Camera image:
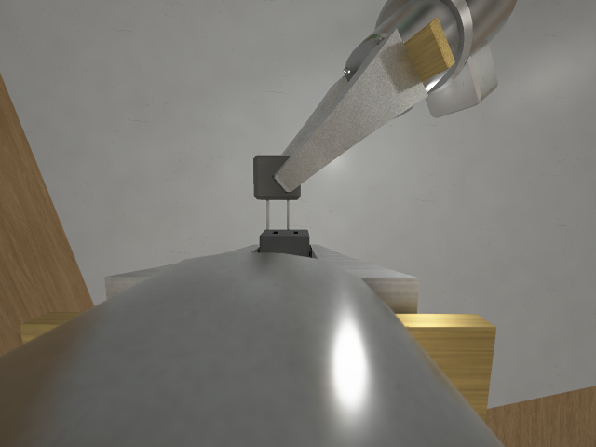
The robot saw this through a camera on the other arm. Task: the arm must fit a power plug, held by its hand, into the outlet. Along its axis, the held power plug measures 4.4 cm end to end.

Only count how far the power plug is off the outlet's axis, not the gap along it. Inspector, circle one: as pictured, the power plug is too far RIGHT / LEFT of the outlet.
Left
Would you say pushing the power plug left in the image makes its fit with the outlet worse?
Yes
